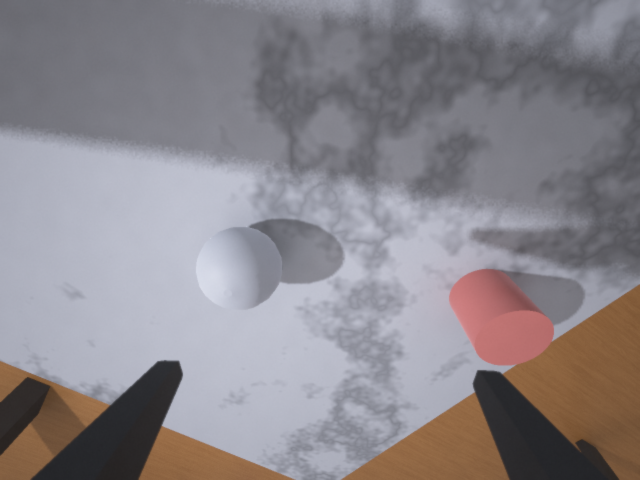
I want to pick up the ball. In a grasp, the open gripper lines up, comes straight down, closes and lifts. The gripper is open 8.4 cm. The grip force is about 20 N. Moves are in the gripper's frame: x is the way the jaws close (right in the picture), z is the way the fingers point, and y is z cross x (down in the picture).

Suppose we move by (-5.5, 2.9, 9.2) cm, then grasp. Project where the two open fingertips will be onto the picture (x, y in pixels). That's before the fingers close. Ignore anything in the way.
(171, 272) and (307, 275)

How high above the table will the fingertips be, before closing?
3.2 cm

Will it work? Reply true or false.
true

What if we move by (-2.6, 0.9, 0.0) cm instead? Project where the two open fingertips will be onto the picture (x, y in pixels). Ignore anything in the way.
(105, 385) and (380, 394)

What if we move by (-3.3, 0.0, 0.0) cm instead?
(70, 363) and (357, 373)
